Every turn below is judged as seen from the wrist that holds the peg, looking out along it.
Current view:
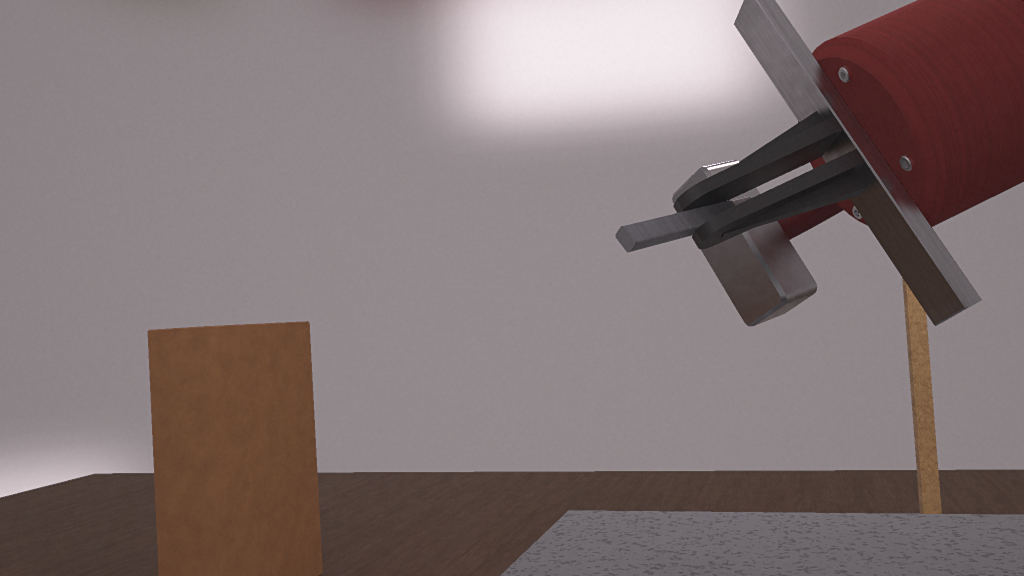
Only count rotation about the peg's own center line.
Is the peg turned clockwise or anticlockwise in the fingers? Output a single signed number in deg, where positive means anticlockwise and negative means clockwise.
-9
